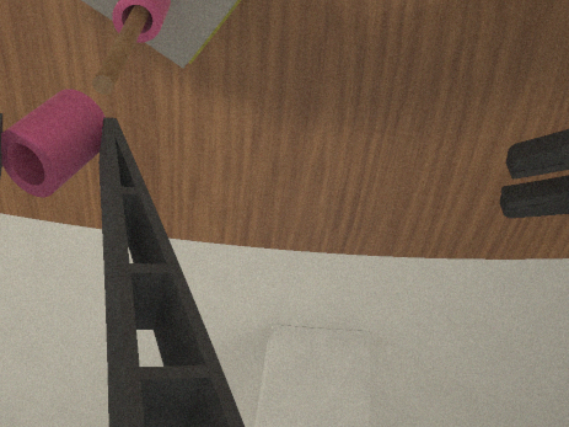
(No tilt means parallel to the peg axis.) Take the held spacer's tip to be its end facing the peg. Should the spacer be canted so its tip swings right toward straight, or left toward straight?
Left

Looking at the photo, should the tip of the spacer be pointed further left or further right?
It should be pointed further left.

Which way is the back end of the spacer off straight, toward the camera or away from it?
Away from the camera, by 9°.

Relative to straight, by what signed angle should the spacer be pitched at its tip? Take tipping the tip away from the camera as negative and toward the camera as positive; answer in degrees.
-9°

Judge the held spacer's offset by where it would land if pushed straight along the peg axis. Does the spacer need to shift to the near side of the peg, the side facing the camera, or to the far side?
far

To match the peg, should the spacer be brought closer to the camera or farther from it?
Farther

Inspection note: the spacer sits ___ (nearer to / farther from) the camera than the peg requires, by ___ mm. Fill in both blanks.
Nearer to, 2.0 mm
